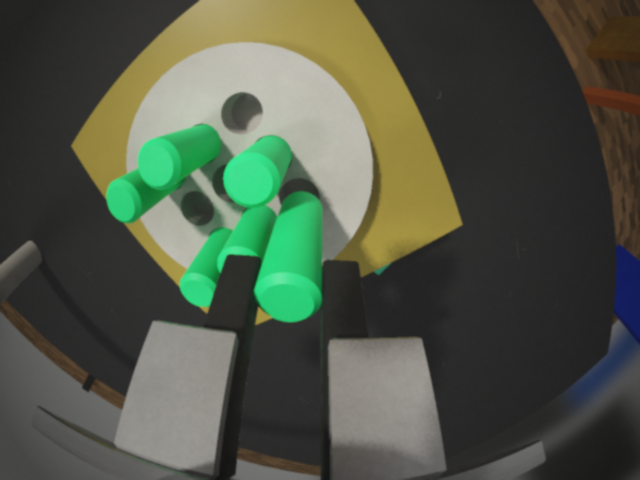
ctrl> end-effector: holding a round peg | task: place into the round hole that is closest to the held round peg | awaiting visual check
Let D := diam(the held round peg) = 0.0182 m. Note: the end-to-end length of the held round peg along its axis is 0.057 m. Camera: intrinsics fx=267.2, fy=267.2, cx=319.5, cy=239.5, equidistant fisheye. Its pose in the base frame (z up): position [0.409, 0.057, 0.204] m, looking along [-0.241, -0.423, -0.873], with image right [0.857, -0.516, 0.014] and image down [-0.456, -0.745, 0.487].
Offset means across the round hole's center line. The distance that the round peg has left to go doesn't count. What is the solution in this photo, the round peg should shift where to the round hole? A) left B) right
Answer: A
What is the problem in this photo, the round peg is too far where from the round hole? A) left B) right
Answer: B
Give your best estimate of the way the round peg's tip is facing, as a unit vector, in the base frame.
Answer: [0.05, 0.03, -1.00]
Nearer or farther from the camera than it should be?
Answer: farther
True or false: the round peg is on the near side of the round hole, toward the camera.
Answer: False
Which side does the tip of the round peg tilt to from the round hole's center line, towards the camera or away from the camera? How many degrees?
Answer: towards, 3°
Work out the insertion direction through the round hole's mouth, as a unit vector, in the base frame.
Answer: [0.00, 0.00, -1.00]
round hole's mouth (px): x=299, y=197
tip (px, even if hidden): x=301, y=209
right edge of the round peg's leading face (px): x=317, y=211
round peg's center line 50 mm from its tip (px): x=289, y=285
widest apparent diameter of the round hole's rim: 41 px
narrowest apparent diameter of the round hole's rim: 38 px
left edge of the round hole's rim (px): x=279, y=195
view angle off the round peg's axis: 26°
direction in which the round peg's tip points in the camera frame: [0.01, -0.53, 0.85]
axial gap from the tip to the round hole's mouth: 9.7 mm
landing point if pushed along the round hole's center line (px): x=302, y=201
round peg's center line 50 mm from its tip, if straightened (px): x=293, y=279
